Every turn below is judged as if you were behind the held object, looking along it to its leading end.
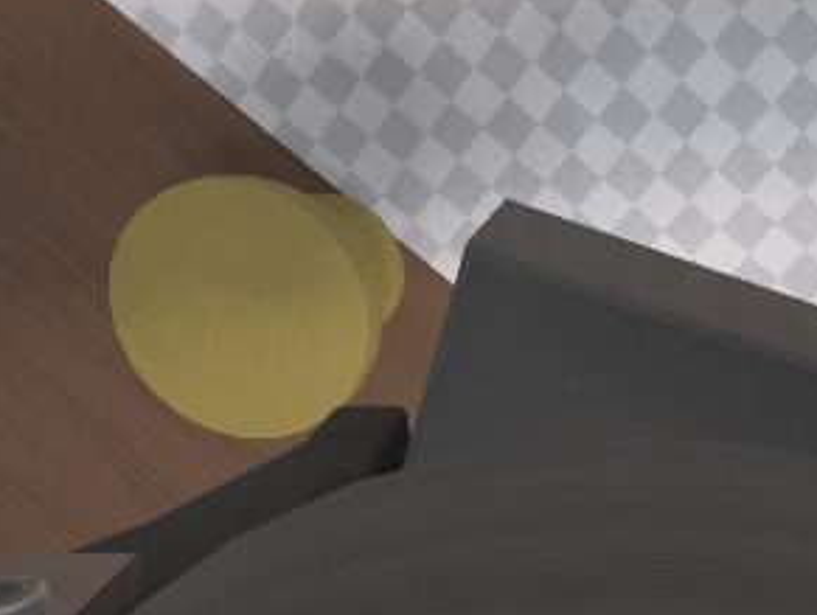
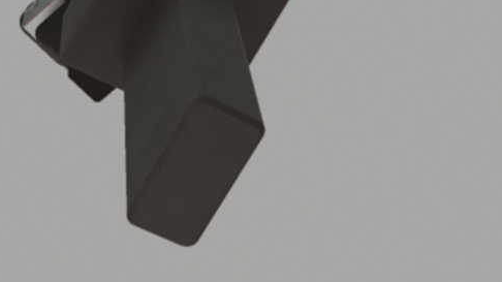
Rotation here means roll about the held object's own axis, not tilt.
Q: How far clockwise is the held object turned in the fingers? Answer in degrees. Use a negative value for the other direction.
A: +19.3

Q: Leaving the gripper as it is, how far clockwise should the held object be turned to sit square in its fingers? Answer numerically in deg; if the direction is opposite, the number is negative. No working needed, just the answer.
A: -19.3

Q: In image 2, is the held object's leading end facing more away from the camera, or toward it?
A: Toward
